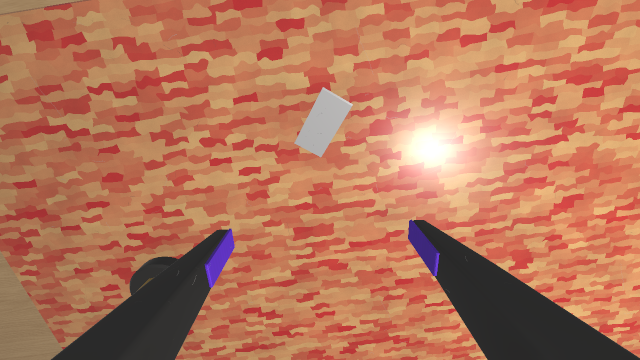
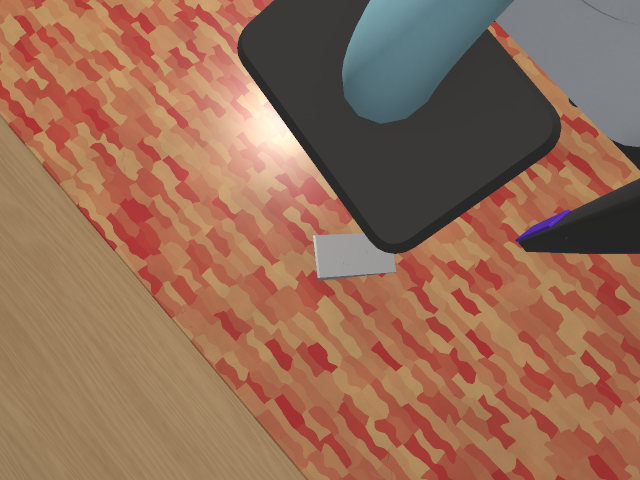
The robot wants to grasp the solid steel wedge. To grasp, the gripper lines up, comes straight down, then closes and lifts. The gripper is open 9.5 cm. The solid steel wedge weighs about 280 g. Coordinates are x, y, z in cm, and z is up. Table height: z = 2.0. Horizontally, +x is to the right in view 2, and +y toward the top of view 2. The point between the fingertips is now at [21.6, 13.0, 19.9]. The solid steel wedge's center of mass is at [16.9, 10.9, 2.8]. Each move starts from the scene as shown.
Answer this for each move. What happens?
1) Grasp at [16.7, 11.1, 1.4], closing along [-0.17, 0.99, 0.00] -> A finger hits the table on the way in.
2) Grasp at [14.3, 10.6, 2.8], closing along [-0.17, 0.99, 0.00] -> It's held firmly, and lifts cleanly.
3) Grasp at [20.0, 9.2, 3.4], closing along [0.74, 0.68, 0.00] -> The fingers miss it, and close on air.
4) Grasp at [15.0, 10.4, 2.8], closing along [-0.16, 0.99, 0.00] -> It's held firmly, and lifts cleanly.
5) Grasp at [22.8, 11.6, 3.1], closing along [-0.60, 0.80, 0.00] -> The fingers miss it, and close on air.
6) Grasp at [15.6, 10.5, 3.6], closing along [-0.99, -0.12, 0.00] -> It slips out of the fingers as they lift.
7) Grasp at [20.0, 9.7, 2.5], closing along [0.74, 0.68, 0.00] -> It slips out of the fingers as they lift.
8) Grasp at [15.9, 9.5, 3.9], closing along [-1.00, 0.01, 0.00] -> It slips out of the fingers as they lift.
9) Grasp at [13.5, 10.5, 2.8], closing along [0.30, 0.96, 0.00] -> It slips out as the fingers close.
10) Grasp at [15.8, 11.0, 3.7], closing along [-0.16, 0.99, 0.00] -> It's held firmly, and lifts cleanly.
